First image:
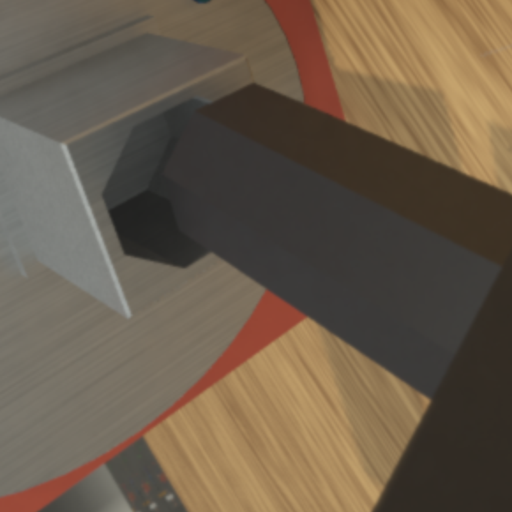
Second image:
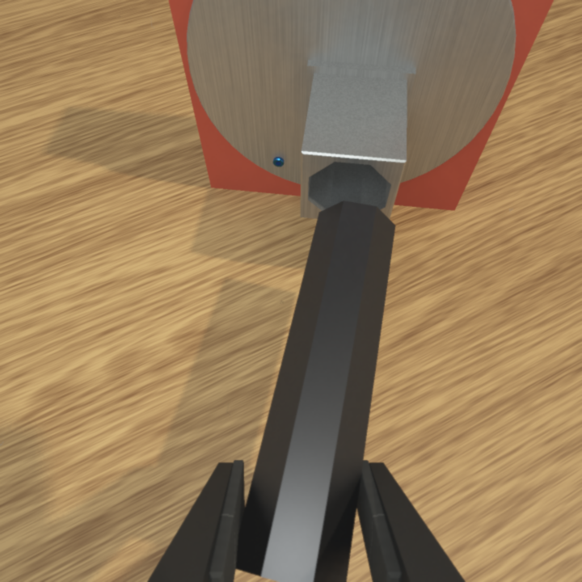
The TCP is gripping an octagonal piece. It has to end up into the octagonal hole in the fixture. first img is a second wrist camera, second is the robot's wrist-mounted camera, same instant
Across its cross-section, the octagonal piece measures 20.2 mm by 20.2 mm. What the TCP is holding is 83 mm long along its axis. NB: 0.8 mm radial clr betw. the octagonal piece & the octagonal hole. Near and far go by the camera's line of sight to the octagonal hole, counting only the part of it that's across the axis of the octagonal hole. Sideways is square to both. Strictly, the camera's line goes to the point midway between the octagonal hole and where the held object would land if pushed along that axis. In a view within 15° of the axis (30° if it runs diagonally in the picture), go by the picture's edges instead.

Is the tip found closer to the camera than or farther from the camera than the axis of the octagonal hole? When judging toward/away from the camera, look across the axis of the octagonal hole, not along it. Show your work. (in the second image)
The second image: tip at (355, 228), octagonal hole at (348, 192)
The first image: tip at (243, 163), octagonal hole at (190, 182)
Let g be the gap along the axis, d the offset away from the second image's camera, and s the offset to the right in the second image
s ≈ 2.7 mm
In the second image it looks 9.4 mm out along the axis: 0.75 g + 0.67 d - 0.01 s = 9.4
In the first image it looks -4.6 mm across the axis (down is positive): -0.8 d - 0.6 s = -4.6
Solving: g = 9.2 mm, d = 3.7 mm
Answer: farther

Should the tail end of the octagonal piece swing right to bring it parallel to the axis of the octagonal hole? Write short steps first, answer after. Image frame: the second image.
Tip at (355, 228)
50 mm back along its center line: (320, 407)
If it were straight, that would be at (341, 412)
The difference has a component of 21.5 px left
At about 4.66 px/mm, that's 21.5 / 4.66 = 4.6 mm
Its tail end leans asin(4.6 / 50) = 5° that way, so its tip points right
Answer: yes

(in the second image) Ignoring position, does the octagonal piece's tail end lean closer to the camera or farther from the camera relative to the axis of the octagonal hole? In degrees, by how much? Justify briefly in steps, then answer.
If it were straight, the octagonal piece would be seen about 52° from end-on
It's seen about 51° from end-on
Its tail end leans 52 - 51 = 1° closer to the camera, so its tip points farther from the camera
Answer: closer, 1 degree

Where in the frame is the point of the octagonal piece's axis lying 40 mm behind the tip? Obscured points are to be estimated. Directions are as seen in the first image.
(436, 268)

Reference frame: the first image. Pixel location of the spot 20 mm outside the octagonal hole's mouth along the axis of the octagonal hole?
(269, 214)

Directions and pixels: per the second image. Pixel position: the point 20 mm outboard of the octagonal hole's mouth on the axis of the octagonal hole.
(342, 252)

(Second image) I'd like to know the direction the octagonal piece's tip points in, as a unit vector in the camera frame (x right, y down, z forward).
[0.22, -0.84, 0.50]

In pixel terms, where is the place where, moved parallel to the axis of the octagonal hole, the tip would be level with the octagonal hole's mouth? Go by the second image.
(357, 202)

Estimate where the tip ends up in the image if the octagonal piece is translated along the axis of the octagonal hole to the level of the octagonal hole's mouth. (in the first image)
(208, 150)

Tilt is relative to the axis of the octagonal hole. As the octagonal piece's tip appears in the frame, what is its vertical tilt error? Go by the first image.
Tip tilted up

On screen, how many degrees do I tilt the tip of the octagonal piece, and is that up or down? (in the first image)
5°, down

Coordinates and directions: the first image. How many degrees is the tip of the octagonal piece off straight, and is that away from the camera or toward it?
3°, toward the camera

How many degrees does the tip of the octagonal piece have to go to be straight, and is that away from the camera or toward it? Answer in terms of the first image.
3°, away from the camera
